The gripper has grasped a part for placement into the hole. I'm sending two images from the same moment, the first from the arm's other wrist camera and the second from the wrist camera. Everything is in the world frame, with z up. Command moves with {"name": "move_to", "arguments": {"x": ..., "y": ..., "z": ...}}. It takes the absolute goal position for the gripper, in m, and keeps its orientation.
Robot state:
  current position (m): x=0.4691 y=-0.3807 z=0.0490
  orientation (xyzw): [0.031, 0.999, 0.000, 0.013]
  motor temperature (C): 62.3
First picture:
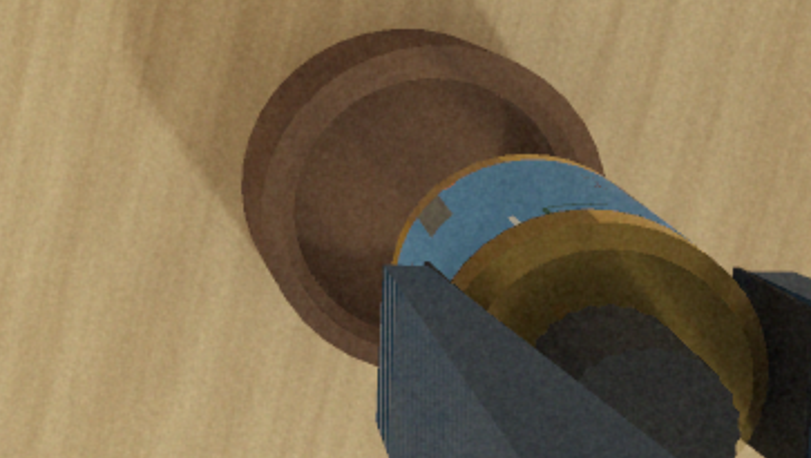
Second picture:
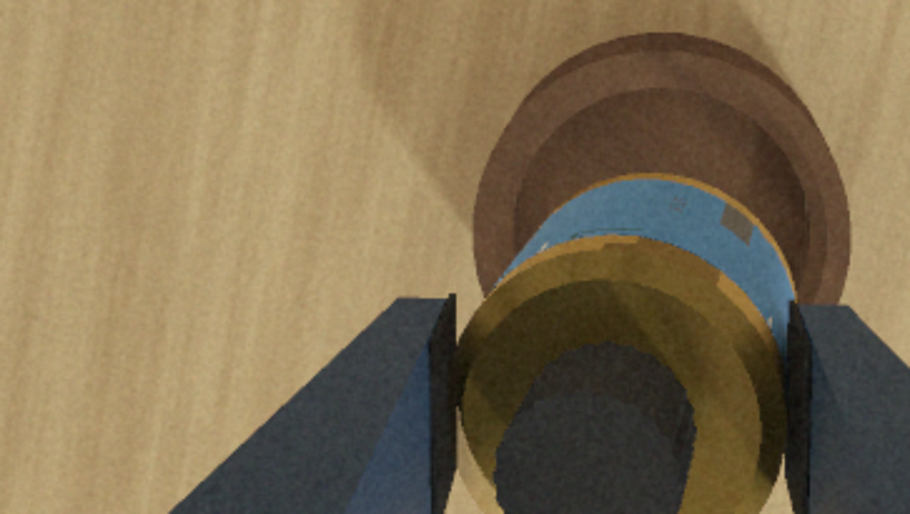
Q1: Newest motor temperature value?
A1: 62.3 C
